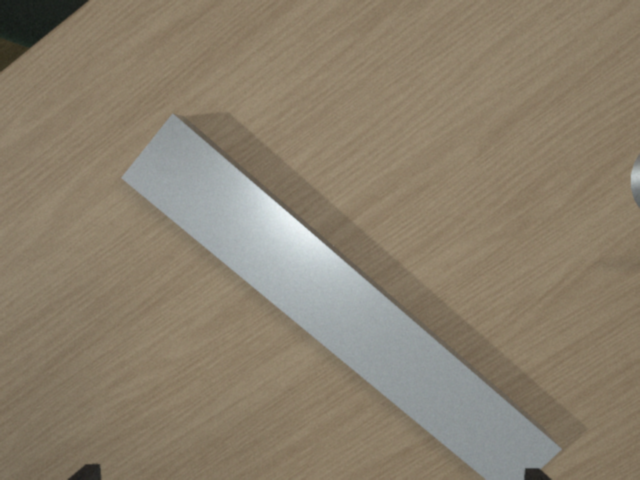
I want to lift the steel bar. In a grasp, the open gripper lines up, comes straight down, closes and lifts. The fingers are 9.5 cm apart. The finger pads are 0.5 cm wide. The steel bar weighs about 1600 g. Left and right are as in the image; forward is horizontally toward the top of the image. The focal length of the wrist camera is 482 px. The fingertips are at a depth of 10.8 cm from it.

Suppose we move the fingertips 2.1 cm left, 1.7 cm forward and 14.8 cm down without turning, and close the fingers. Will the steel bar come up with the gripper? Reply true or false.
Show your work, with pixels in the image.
Open fingertips: [183, 255] and [367, 257]
Their height above the table: 0.8 cm
Way in: clear.
The fingers overlap it by 1.1 cm from their tips.
They meet a corner or a slope.
That's too steep for friction to hold.
Answer: false

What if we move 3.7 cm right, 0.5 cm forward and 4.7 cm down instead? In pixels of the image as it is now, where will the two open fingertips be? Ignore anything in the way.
[282, 360] and [580, 363]

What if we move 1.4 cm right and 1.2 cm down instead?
[177, 441] and [558, 444]
